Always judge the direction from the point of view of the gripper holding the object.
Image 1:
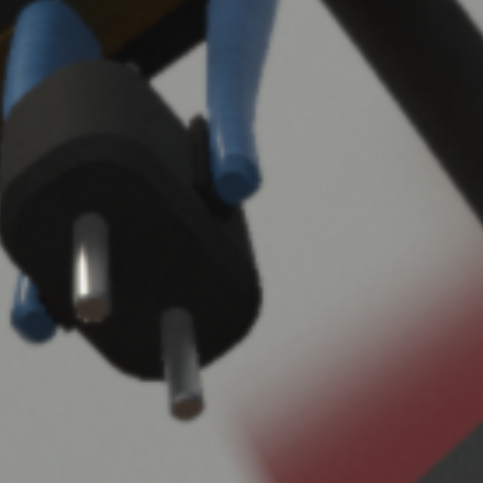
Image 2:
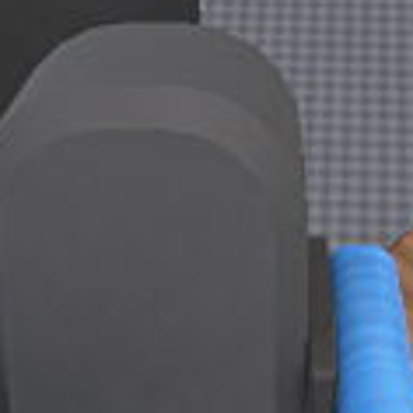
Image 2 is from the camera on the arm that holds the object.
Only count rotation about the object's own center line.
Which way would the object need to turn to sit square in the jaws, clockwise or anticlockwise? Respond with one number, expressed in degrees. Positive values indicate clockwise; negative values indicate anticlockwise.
0
